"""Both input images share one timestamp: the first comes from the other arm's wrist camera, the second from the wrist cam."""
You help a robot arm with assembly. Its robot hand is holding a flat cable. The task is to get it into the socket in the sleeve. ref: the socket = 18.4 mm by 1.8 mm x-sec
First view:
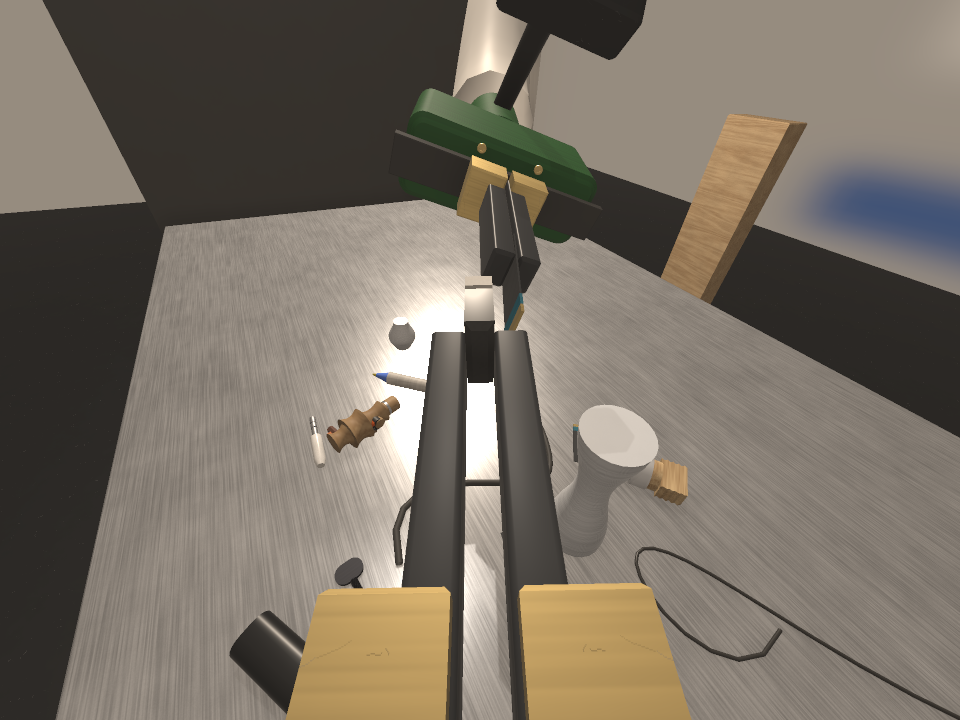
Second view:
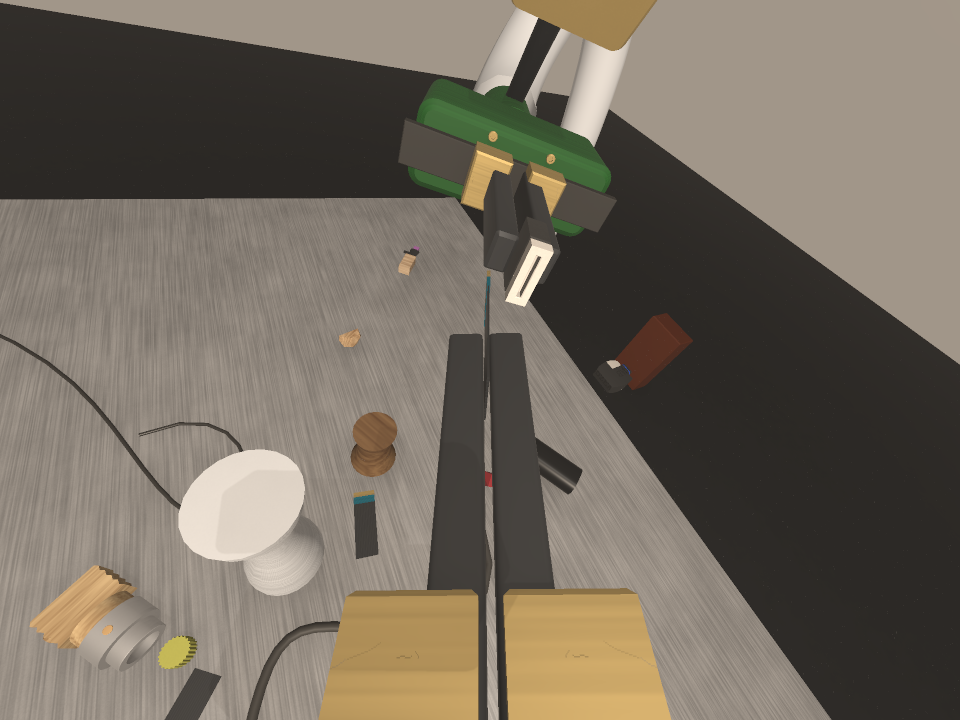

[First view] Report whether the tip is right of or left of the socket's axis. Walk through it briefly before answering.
Tip at (514, 329), socket at (479, 308)
Gap along the axis ≈ 0.5 mm
Pushed straight in, it lands at (514, 330)
Its miss has a component of 33.4 px right
Scale that way ≈ 2.91 px/mm
Offset = 33.4 / 2.91 = 11.5 mm
Final answer: right
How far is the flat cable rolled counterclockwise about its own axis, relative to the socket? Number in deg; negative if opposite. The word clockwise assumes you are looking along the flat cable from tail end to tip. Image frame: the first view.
16
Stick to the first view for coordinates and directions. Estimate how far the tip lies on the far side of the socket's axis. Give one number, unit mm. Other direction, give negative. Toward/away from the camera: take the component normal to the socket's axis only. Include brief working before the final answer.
The first view: tip at (514, 329), socket at (479, 308)
The second view: tip at (487, 291), socket at (528, 278)
Let g be the gap along the axis, d the offset away from the first view's camera, and s the offset to the right in the first view
s ≈ 11.5 mm
In the first view it looks -7.8 mm out along the axis: 0.6 g - 0.8 d + 0.06 s = -7.8
In the second view it looks 2.1 mm out along the axis: 0.56 g + 0.67 d - 0.49 s = 2.1
Solving: g = 0.6 mm, d = 11.1 mm
Final answer: 11.1
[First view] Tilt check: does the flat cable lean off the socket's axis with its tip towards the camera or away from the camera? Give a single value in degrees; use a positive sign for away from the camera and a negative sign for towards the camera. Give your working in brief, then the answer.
Tip at (514, 329)
30 mm back along its center line: (510, 280)
If it were straight, that would be at (508, 282)
The difference has a component of 2.2 px towards the camera
At about 2.07 px/mm, that's 2.2 / 2.07 = 1.1 mm
Its tail end leans asin(1.1 / 30) = 2° that way, so its tip points away from the camera
Final answer: 2
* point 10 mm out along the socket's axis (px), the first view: (478, 291)
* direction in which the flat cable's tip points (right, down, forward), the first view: [-0.01, 0.73, -0.68]
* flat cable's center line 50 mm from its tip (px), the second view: (486, 391)
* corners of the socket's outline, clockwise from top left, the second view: (536, 256), (541, 257), (520, 298), (516, 296)
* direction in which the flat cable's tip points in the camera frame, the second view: [0.02, -0.69, 0.72]
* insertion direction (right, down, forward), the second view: [0.01, -0.72, 0.69]
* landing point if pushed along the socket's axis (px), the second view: (487, 290)
